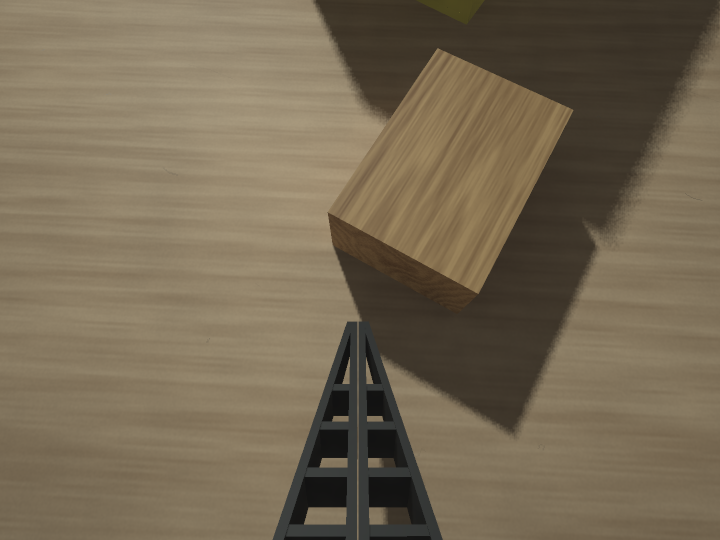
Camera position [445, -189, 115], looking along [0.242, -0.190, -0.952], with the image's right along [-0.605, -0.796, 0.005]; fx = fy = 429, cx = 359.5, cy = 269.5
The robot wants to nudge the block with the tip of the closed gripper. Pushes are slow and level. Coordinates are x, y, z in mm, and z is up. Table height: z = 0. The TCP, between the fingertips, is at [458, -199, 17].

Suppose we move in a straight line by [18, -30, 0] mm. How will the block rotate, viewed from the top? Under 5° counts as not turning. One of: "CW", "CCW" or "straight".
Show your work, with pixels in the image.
The push goes from [357, 331] to [408, 203].
In the image, it goes mostly up.
The center of mass is at [447, 180]. Projected to the push's height, it's at [452, 168].
The push's line passes left of the center of mass.
Pushing up, left of the center of mass, turns it clockwise.
Answer: CW

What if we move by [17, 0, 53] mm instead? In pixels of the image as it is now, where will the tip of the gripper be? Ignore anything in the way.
[272, 146]

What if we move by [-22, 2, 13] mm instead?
[419, 417]

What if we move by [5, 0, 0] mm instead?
[344, 314]

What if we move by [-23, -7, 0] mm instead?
[446, 394]
